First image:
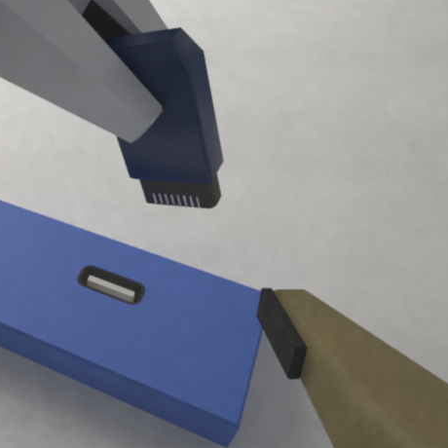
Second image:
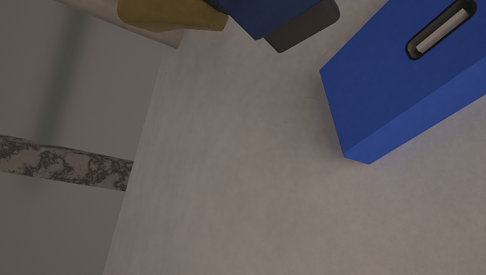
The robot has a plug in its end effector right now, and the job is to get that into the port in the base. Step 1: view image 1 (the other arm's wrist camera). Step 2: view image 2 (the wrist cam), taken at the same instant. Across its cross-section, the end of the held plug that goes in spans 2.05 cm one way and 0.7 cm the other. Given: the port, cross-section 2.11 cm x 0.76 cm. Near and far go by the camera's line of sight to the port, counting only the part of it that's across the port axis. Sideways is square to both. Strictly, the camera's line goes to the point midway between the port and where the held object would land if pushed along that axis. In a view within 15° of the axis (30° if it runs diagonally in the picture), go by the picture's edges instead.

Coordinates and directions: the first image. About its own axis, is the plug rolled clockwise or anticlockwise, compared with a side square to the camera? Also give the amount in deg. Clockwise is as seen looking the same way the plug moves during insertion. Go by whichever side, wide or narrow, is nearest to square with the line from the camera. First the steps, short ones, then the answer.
Across its tip, its midline runs from [148, 196] to [219, 201]
Square to the camera, that would run from [145, 208] to [220, 188]
So it's rolled about 30° clockwise
=> 30° clockwise
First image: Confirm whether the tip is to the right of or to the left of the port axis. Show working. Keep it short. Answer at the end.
Tip at [182, 198], port at [110, 284]
Gap along the axis ≈ 41.7 mm
Pushed straight in, it lands at [163, 288]
Its miss has a component of 52.8 px to the right
Scale that way ≈ 3.01 px/mm
Offset = 52.8 / 3.01 = 17.5 mm
=> Right
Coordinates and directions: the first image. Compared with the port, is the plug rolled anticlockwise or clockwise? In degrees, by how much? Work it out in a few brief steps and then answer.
Across its tip, its midline runs from [148, 196] to [219, 201]
Matched to the port, that would run from [147, 197] to [220, 199]
So it's rolled about 5° clockwise
=> 5° clockwise
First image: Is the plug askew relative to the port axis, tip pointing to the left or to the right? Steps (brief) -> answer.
Tip at [182, 198]
30 mm back along its center line: [156, 98]
If it were straight, that would be at [202, 102]
The difference has a component of 45.7 px to the left
At about 4.41 px/mm, that's 45.7 / 4.41 = 10.4 mm
Its back end leans asin(10.4 / 30) = 20° that way, so its tip points to the right
=> Right
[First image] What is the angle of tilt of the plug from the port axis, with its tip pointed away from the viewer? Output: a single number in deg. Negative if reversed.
-6
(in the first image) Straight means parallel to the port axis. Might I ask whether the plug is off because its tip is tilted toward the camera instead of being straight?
Yes
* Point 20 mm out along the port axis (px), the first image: [113, 245]
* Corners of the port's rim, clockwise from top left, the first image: [87, 265], [144, 287], [136, 304], [77, 281]
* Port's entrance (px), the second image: [437, 29]
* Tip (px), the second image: [306, 30]
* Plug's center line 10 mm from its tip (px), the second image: [287, 7]
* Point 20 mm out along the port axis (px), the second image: [396, 3]
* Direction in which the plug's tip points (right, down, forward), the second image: [0.63, 0.40, 0.66]
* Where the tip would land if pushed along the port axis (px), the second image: [400, 76]
